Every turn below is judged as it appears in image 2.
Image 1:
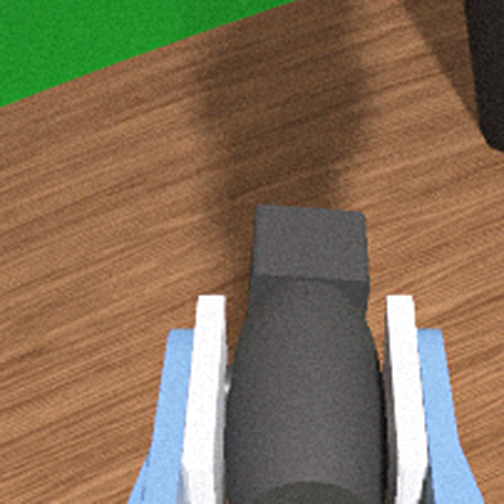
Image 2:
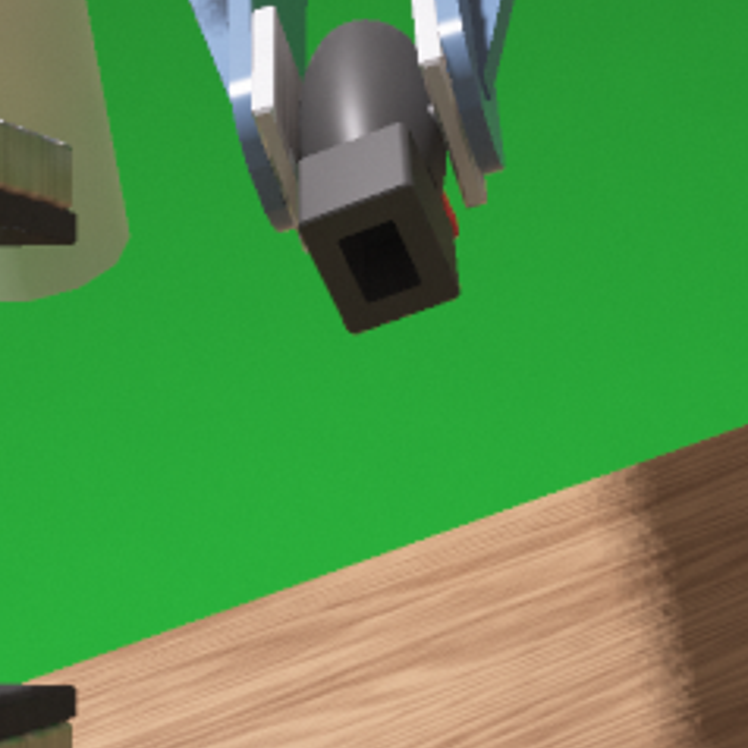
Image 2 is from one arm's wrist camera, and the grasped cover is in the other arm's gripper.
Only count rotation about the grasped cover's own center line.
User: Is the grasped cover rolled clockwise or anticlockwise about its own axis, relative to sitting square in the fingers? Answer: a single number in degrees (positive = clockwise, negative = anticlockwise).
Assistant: -5

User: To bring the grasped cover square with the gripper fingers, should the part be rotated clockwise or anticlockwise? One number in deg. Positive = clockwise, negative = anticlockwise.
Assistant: 5

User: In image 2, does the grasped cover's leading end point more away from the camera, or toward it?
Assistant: Toward
